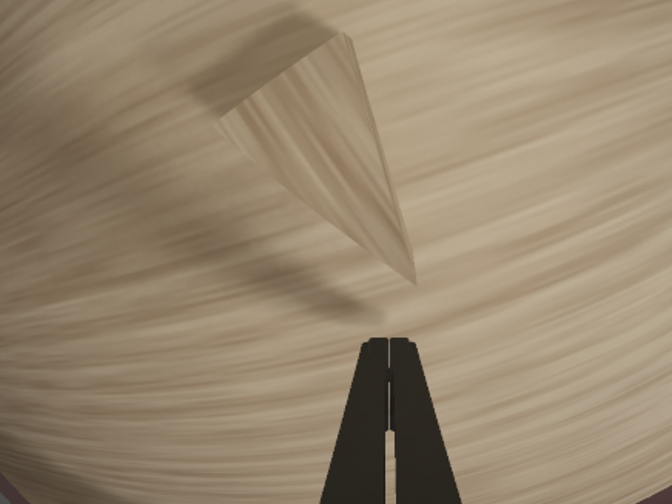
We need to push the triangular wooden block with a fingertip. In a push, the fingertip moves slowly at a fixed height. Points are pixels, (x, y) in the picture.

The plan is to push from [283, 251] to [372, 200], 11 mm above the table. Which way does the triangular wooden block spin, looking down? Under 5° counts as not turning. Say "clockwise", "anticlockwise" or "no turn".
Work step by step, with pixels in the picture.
In the picture, it goes mostly right.
The center of mass is at [329, 144].
The push's line passes below the center of mass.
Pushing right, below the center of mass, turns it counterclockwise.
Answer: anticlockwise
